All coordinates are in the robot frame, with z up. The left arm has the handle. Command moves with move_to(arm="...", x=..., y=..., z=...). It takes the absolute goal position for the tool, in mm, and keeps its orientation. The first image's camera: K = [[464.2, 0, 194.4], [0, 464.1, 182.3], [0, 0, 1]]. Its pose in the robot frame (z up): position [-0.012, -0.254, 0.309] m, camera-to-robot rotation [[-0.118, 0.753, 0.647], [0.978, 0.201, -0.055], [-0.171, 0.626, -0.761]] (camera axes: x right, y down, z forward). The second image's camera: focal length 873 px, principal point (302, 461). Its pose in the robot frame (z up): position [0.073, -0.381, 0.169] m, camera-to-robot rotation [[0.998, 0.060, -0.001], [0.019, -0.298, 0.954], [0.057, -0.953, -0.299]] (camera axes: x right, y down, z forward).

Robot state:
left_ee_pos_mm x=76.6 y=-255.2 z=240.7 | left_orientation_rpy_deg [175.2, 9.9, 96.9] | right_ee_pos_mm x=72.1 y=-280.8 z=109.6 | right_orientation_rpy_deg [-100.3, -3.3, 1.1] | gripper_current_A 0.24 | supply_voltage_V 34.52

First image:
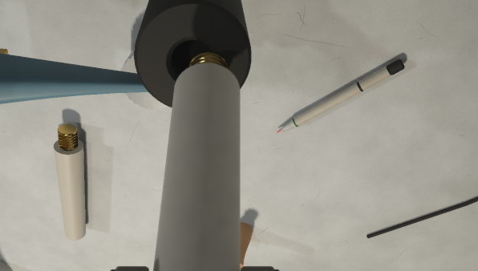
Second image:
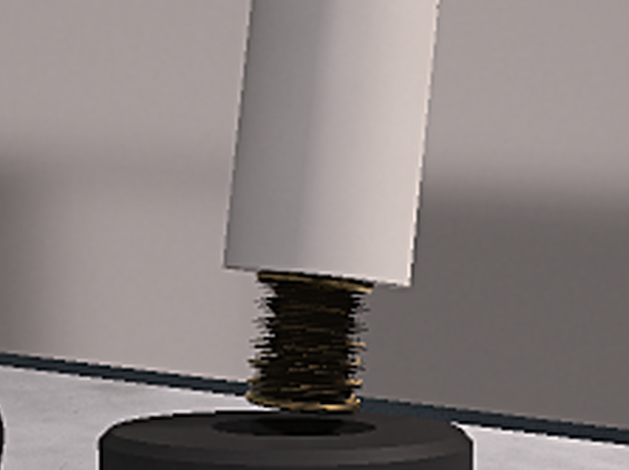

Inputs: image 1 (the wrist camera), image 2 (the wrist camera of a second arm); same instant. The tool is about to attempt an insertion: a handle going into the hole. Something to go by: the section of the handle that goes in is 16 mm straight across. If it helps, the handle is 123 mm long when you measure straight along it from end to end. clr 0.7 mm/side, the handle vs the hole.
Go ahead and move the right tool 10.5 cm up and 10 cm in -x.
move_to(arm="right", x=-27.9, y=-280.8, z=214.6)
